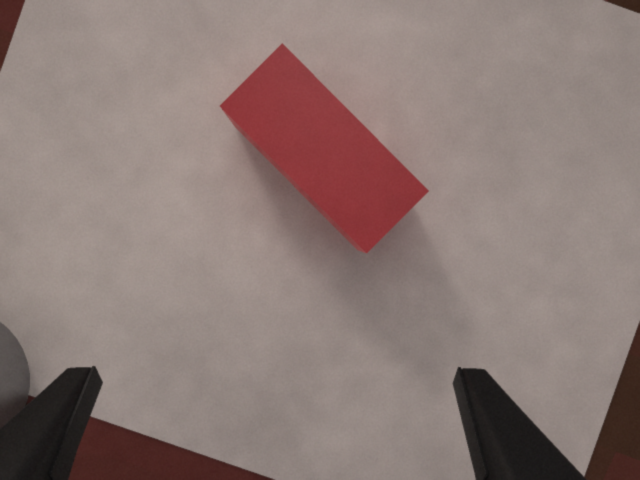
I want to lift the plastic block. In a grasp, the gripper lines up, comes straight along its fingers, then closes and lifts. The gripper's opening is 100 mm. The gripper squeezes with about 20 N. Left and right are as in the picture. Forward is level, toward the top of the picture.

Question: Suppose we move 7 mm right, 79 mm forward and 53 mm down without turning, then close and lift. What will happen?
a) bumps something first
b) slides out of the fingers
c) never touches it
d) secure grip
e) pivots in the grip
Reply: d
